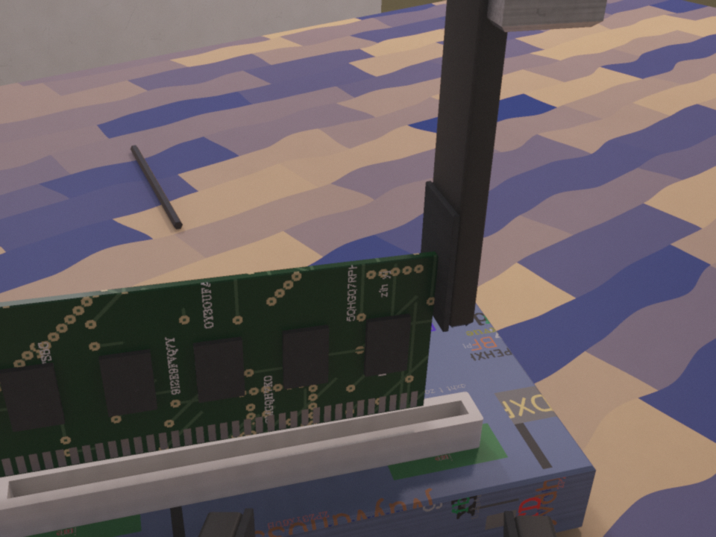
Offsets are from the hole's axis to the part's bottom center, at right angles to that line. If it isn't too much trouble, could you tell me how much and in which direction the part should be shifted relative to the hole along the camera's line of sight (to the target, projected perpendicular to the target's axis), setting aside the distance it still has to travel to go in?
1.6 mm away from the camera
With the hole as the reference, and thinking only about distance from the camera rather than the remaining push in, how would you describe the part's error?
Closer to the camera than the target
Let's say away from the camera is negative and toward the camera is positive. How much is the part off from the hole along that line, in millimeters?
+1.6 mm
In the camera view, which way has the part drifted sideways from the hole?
To the left
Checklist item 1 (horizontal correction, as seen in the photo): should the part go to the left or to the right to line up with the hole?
Right
